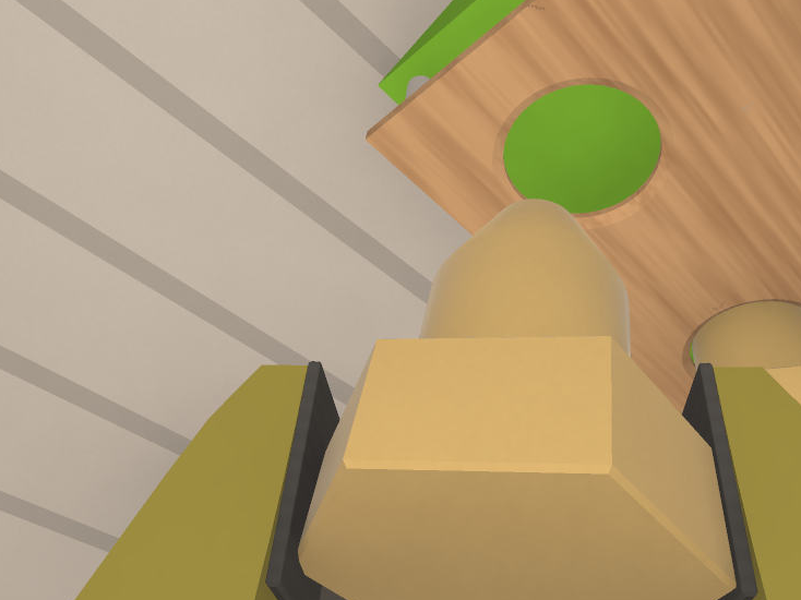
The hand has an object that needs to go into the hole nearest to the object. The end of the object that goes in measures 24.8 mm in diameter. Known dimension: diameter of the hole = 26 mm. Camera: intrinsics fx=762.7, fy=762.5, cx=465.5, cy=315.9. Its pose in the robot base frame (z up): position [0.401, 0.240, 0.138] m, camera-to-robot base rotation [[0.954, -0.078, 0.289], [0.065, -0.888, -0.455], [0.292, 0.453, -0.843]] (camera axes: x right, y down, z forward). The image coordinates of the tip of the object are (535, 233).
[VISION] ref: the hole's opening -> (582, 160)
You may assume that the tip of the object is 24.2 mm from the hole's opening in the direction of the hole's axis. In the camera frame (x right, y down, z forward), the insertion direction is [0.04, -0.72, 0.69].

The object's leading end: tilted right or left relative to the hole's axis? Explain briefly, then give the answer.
Leading end at (535, 233)
50 mm back along its center line: (501, 572)
If it were straight, that would be at (548, 578)
The difference has a component of 46.1 px left
At about 10.73 px/mm, that's 46.1 / 10.73 = 4.3 mm
Its rear end leans asin(4.3 / 50) = 5° that way, so its leading end points right
Final answer: right
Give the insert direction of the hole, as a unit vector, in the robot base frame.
[0.29, 0.33, -0.90]
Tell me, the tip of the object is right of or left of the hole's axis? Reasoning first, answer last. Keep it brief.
Leading end at (535, 233), hole at (582, 160)
Gap along the axis ≈ 24.2 mm
Pushed straight in, it lands at (531, 136)
Its miss has a component of 48.3 px left
Scale that way ≈ 6.21 px/mm
Offset = 48.3 / 6.21 = 7.8 mm
Final answer: left
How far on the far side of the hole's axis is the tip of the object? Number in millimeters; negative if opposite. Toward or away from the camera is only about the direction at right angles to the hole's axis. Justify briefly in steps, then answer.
Leading end at (535, 233), hole at (582, 160)
Gap along the axis ≈ 24.2 mm
Pushed straight in, it lands at (531, 136)
Its miss has a component of 29.3 px closer to the camera
Scale that way ≈ 5.22 px/mm
Offset = 29.3 / 5.22 = 5.6 mm
Final answer: -5.6
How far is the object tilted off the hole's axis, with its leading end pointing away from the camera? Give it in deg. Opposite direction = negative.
1
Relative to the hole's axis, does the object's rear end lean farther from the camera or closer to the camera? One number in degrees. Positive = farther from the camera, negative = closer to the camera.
-1
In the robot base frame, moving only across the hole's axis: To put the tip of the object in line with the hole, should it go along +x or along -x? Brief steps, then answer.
Move right ≈ 7.8 mm, along [0.91, 0.19, 0.37]
Move farther from the camera ≈ 5.6 mm, along [0.29, -0.93, -0.24]
x: 7.8 × 0.91 + 5.6 × 0.29 = 8.7 mm
Final answer: +x
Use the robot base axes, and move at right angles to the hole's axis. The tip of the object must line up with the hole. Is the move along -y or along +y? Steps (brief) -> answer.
Move right ≈ 7.8 mm, along [0.91, 0.19, 0.37]
Move farther from the camera ≈ 5.6 mm, along [0.29, -0.93, -0.24]
y: 7.8 × 0.19 + 5.6 × -0.93 = -3.7 mm
Final answer: -y
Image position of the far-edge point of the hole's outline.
(585, 221)
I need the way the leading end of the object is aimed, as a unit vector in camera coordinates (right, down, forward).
[0.13, -0.71, 0.70]
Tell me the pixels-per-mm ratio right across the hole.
6.2
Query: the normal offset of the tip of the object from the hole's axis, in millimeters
9.6 mm
